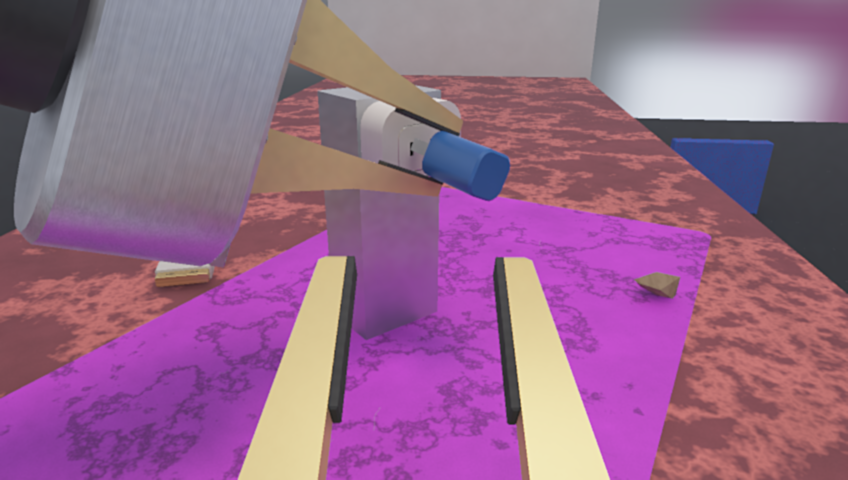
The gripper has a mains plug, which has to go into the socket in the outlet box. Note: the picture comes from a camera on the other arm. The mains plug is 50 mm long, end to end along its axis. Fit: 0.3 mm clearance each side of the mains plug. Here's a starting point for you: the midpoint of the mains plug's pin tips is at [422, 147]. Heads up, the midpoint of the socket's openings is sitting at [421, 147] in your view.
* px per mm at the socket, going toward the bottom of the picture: 2.0
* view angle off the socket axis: 40.3°
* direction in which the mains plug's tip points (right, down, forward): [-0.60, -0.37, 0.71]
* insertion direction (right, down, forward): [-0.62, -0.31, 0.72]
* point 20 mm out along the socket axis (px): [447, 155]

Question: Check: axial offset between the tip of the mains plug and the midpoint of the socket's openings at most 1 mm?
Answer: yes
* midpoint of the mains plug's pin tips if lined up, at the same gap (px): [422, 147]
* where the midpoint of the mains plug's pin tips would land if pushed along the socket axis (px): [421, 147]

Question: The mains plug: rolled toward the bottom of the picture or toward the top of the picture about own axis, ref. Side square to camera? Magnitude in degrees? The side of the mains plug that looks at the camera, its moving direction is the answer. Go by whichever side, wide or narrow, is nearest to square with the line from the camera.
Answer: down, 1.6°

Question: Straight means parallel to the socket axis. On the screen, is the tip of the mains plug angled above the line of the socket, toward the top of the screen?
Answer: Yes

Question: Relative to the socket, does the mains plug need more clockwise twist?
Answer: No.

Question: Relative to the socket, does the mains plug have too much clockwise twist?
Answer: Yes.
